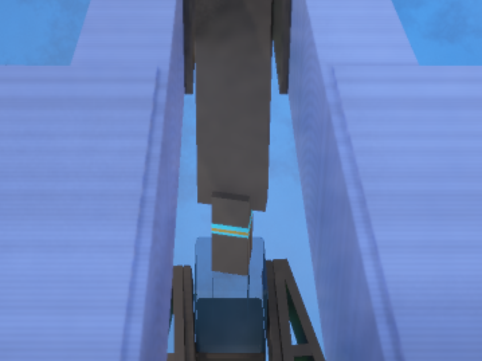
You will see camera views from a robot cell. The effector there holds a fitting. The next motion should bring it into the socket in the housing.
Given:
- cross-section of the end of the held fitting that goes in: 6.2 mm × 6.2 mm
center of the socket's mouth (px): x=230, y=262
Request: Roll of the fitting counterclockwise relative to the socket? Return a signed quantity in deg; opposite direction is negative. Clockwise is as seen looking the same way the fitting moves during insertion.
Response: -10
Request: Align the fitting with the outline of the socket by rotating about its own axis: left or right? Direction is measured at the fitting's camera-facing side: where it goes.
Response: right
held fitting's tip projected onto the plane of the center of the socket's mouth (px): x=232, y=270
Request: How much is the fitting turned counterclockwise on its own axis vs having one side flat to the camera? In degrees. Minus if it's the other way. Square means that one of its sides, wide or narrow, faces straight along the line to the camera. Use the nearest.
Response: -9
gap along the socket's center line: 2.5 mm
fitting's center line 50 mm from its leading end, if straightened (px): x=234, y=11
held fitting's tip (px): x=232, y=259
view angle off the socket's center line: 42°
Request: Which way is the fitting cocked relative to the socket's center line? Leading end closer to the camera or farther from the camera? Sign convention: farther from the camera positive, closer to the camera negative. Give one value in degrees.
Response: 0
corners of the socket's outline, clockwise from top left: x=212, y=248, x=248, y=248, x=249, y=278, x=212, y=278
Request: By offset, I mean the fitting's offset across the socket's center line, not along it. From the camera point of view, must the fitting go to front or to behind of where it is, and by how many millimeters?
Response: To behind, 1.6 mm
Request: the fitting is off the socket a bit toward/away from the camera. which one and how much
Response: toward, 1.6 mm
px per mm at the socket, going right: 5.6
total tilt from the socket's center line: 0°
